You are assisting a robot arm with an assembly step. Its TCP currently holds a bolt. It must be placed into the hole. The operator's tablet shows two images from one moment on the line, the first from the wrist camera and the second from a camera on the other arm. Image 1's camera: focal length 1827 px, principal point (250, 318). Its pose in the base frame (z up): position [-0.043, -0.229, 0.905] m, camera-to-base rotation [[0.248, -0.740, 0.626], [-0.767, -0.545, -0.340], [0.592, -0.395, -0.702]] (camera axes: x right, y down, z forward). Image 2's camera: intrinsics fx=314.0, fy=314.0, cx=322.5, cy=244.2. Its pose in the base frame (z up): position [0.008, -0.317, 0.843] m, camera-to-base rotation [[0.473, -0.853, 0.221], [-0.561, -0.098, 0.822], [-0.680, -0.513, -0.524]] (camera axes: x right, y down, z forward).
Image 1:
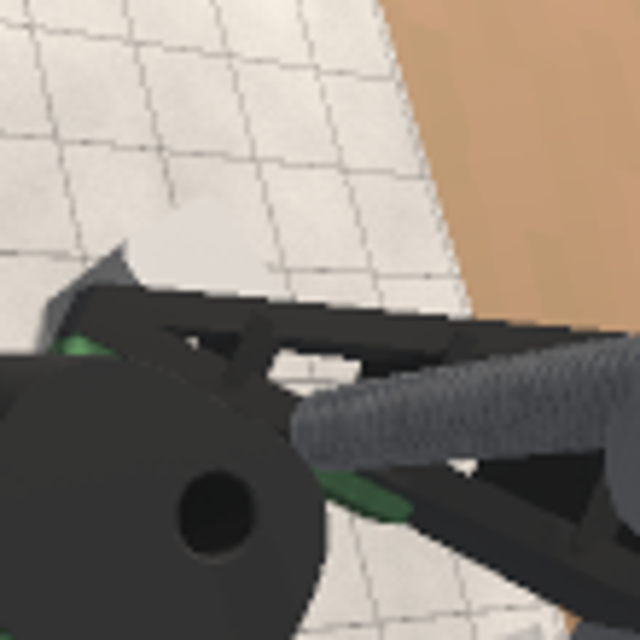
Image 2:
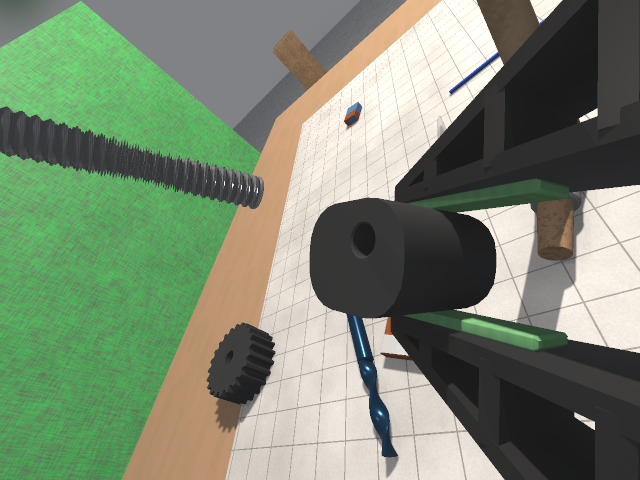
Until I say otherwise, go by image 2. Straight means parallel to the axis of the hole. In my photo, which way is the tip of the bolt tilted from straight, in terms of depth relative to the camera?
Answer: Toward the camera
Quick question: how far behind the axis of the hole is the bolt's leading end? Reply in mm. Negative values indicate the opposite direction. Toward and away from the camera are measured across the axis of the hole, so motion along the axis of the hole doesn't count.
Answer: +4
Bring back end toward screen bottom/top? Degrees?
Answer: Toward screen bottom, 5°
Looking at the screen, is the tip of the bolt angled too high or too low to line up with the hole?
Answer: Too low
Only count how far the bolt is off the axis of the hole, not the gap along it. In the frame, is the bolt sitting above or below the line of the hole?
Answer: Above
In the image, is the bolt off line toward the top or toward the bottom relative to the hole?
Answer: Toward the top
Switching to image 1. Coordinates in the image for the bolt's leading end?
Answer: (326, 429)
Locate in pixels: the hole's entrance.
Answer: (217, 516)
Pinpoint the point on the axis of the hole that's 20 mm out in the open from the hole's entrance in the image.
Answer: (352, 550)
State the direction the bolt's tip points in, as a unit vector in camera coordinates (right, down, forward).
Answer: [-0.40, 0.11, 0.91]
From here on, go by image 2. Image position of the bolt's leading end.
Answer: (258, 193)
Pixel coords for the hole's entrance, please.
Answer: (362, 239)
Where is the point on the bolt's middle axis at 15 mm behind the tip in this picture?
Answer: (141, 164)
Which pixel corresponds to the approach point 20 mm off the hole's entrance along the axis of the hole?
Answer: (249, 230)
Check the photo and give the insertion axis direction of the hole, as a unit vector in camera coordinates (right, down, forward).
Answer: [0.82, 0.05, 0.57]
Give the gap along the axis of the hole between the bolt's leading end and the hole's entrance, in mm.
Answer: 18
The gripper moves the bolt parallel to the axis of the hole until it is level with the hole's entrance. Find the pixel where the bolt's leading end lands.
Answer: (350, 207)
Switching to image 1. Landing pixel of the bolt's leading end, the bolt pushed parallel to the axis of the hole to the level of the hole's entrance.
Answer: (211, 415)
